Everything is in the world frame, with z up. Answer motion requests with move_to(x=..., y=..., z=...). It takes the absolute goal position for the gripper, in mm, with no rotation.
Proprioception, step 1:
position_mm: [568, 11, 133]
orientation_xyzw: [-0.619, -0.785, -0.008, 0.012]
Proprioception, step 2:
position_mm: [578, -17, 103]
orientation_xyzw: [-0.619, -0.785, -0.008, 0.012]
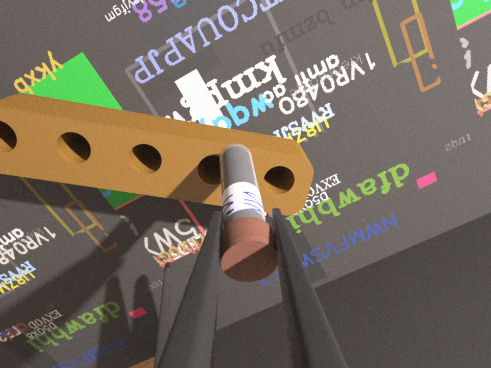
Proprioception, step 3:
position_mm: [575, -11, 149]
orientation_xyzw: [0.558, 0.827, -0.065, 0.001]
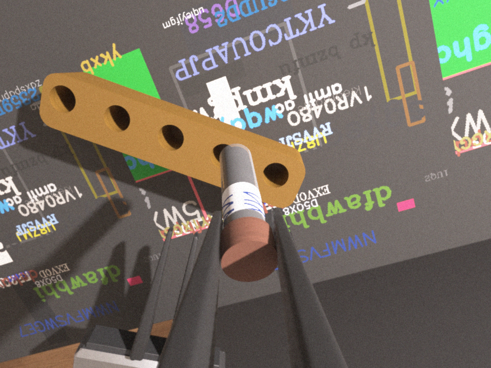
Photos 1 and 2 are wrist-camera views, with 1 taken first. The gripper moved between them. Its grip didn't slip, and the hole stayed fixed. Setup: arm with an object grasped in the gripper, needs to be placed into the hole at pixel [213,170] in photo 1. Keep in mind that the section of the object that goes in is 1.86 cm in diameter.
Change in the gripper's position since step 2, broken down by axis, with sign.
[-3, 6, 46]
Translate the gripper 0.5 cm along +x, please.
move_to(x=580, y=-11, z=149)
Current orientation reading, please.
[0.558, 0.827, -0.065, 0.001]
